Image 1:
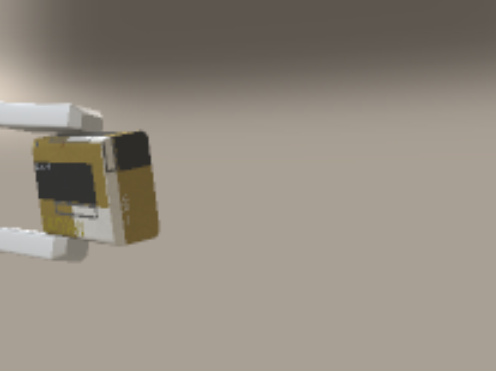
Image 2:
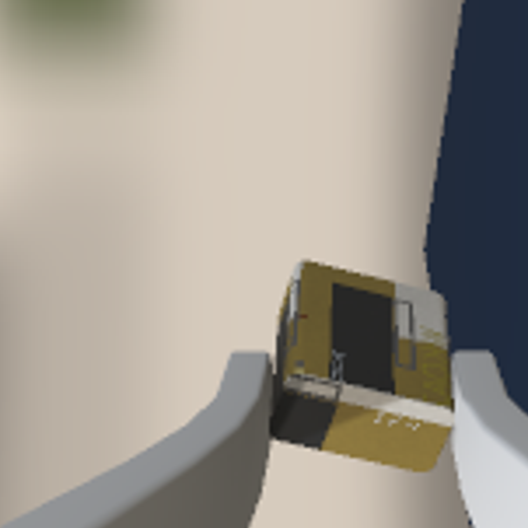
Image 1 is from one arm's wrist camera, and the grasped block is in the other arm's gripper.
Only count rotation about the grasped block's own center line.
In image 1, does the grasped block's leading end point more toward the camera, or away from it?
Toward
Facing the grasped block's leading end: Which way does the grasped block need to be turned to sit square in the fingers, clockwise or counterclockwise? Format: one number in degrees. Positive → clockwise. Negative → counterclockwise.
17
